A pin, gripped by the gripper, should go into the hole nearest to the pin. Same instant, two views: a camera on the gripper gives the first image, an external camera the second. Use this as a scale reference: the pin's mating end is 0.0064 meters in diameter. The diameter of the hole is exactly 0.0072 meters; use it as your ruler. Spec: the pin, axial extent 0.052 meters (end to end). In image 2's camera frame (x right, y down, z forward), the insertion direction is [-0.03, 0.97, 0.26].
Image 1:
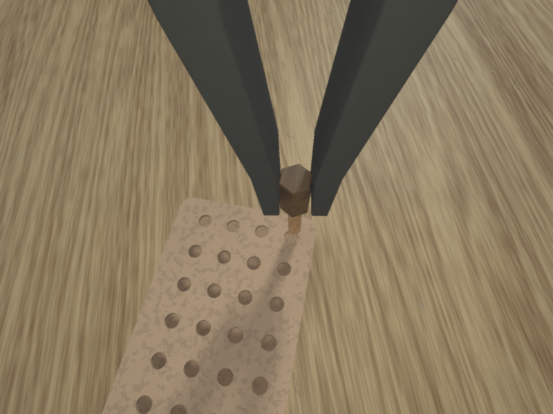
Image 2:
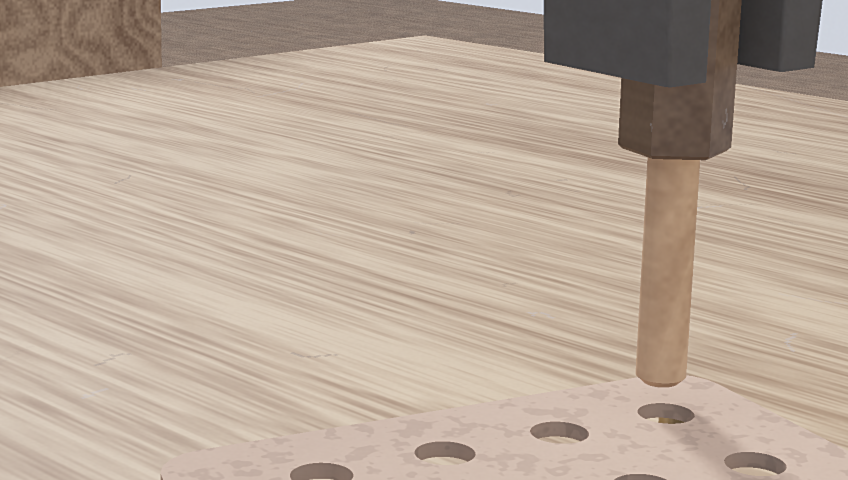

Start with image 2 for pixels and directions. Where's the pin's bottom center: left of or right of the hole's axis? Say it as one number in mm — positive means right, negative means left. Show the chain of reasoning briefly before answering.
Bottom at (660, 381), hole at (666, 413)
Gap along the axis ≈ 2.9 mm
Pushed straight in, it lands at (658, 402)
Its miss has a component of 7.8 px left
Scale that way ≈ 7.96 px/mm
Offset = 7.8 / 7.96 = 1.0 mm
Answer: -1.0
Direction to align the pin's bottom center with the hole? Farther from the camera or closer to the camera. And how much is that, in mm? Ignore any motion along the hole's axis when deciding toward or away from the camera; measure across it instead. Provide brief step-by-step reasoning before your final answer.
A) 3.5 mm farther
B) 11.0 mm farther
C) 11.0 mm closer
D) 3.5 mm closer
Image 2: bottom at (660, 381), hole at (666, 413)
Image 1: bottom at (294, 229), hole at (290, 236)
Let g be the gap along the axis, d the offset away from image 2's camera, and s the offset to the right in image 2
s ≈ -1.0 mm
In image 2 it looks 4.0 mm out along the axis: 0.94 g + 0.35 d = 4.0
In image 1 it looks 1.9 mm across the axis (right is positive): 0.73 d + 0.69 s = 1.9
Solving: g = 2.9 mm, d = 3.5 mm
Answer: D
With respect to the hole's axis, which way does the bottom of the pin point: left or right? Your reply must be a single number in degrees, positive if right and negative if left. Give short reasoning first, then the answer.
Bottom at (660, 381)
30 mm back along its center line: (674, 151)
If it were straight, that would be at (675, 151)
The difference has a component of 1.6 px left
At about 8.23 px/mm, that's 1.6 / 8.23 = 0.2 mm
Its back end leans asin(0.2 / 30) = 0° that way
Answer: 0
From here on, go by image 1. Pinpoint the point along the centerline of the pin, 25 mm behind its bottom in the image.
(294, 209)
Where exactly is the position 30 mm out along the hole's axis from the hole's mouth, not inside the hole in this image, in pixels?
(291, 213)
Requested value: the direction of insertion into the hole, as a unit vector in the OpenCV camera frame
[0.03, 0.43, 0.90]
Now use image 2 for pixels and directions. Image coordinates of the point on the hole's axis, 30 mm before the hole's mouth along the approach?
(681, 181)
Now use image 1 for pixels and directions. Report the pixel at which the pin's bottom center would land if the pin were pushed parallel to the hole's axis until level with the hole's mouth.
(294, 231)
